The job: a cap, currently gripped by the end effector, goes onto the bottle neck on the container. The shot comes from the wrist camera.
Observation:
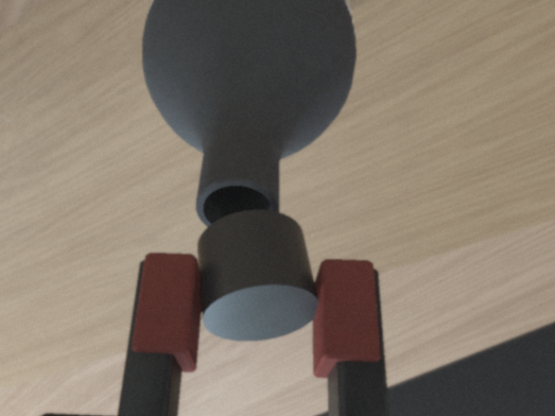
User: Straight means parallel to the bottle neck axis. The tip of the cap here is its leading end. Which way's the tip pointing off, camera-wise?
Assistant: Toward the camera.

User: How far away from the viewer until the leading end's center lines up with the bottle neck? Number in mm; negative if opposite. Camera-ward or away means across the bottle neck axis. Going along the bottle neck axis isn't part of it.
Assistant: -2.8

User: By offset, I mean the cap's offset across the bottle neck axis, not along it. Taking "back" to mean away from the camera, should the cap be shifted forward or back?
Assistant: forward

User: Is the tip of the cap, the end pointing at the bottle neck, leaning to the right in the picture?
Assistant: No

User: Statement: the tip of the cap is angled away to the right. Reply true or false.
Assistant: false

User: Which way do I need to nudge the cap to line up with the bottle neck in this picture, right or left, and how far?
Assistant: Left, 2.9 mm

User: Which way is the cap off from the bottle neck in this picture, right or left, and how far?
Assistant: Right, 2.9 mm
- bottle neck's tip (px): (237, 211)
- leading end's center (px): (250, 243)
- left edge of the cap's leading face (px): (197, 246)
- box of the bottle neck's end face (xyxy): [195, 179, 279, 238]
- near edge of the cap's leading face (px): (254, 208)
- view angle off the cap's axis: 54°
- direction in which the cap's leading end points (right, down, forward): [-0.12, -0.82, 0.56]
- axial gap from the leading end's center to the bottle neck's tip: 5.5 mm
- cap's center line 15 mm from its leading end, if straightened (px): (247, 310)
